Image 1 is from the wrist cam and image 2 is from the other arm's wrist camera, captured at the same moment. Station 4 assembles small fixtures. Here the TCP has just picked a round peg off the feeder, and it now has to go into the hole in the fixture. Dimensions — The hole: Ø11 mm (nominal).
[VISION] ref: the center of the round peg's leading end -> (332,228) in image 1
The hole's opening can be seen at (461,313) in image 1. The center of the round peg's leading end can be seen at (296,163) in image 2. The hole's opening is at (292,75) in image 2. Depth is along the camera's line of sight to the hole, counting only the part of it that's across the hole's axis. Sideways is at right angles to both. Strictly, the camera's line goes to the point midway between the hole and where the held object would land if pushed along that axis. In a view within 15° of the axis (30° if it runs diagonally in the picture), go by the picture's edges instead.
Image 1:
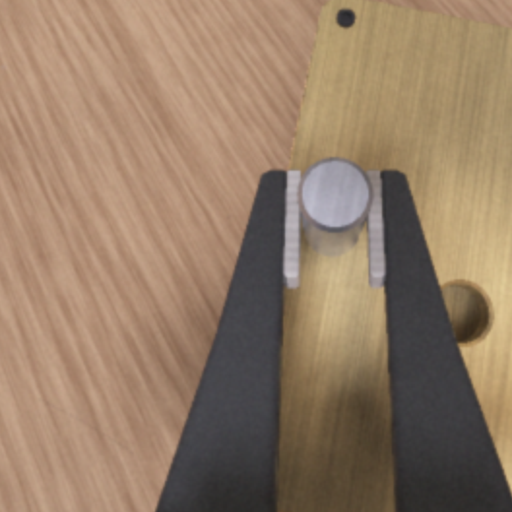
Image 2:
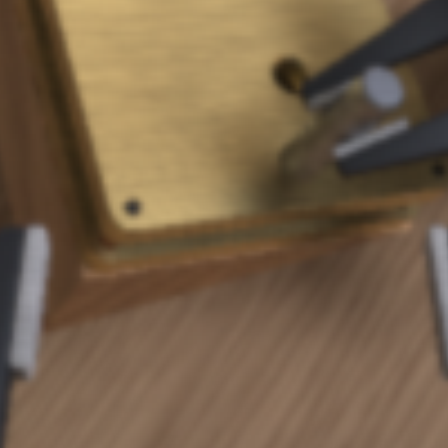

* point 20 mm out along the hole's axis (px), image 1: (489,310)
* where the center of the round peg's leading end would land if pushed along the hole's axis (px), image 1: (330,230)
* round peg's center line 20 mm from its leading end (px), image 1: (333,213)
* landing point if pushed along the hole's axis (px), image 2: (289,170)

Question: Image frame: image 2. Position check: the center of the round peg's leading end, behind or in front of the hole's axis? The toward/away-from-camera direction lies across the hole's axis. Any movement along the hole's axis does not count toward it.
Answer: in front
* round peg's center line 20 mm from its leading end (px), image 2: (336,128)

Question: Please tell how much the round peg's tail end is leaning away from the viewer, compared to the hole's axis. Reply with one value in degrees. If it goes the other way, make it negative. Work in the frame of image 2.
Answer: -1

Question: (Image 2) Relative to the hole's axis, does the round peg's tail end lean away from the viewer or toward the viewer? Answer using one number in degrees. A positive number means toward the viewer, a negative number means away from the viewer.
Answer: 1
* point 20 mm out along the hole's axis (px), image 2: (326,33)

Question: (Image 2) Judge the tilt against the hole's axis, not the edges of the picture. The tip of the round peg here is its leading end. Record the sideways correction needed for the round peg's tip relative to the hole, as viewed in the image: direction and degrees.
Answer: Right, 3°

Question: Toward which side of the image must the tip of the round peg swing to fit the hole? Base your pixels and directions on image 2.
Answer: Right
